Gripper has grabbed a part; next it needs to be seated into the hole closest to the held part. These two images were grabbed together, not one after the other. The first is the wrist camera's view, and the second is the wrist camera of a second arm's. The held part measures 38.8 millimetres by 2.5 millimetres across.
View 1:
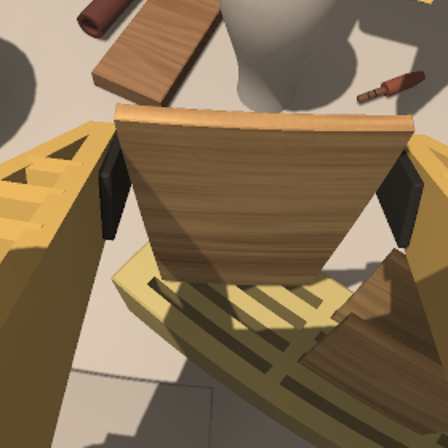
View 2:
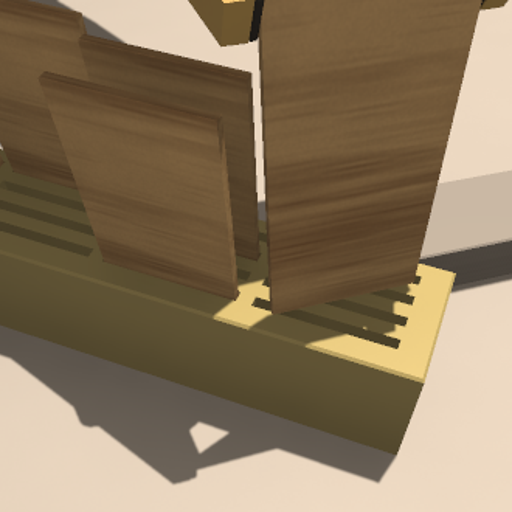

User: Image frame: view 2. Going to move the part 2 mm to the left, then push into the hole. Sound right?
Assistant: Not yet. Swing the part's rear end 2° nearer to the camera, pivoting on its tip. Roll it 37° clockwise, as seen from its rear end. Then make that move, and push it straight in.
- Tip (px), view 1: [236, 280]
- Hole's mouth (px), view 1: [243, 284]
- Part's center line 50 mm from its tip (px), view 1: [248, 219]
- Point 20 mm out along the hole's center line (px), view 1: [248, 263]
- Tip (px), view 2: [343, 295]
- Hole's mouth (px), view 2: [333, 301]
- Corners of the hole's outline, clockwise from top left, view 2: [266, 276], [408, 317], [405, 326], [261, 285]
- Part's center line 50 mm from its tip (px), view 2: [361, 118]
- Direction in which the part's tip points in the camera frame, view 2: [-0.01, 0.57, 0.82]
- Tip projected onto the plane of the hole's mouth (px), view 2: [342, 301]
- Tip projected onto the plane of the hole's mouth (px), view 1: [235, 282]
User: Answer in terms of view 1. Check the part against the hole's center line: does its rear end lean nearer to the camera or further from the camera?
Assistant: Nearer
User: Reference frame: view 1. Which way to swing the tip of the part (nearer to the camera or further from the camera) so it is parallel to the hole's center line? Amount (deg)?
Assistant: Nearer, 2°
